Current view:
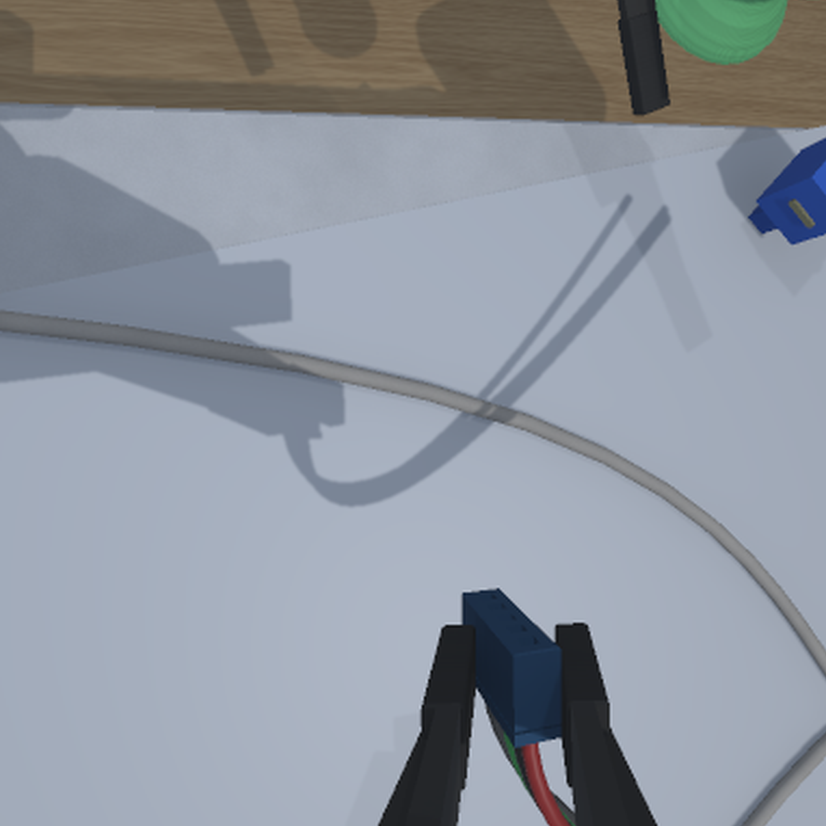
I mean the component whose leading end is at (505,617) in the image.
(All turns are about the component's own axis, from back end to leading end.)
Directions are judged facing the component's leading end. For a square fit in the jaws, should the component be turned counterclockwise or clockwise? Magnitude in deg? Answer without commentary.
19° clockwise
